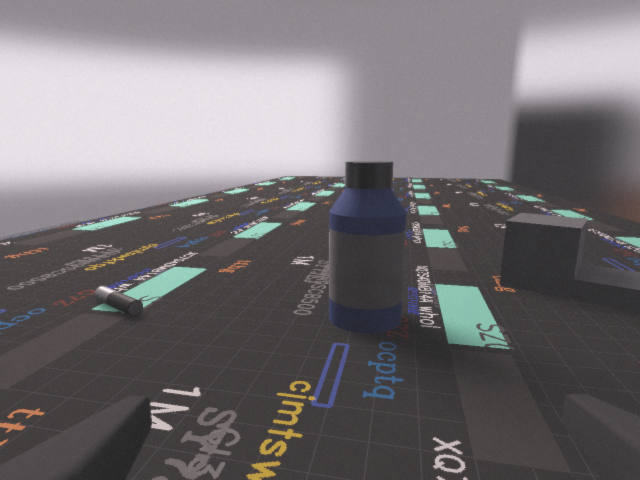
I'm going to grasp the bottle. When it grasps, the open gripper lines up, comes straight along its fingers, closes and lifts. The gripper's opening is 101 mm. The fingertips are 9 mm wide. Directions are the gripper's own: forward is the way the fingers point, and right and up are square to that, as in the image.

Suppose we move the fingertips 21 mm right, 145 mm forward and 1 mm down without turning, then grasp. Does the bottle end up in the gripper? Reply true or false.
true

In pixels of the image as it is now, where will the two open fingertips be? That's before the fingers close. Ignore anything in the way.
(284, 257) and (452, 257)
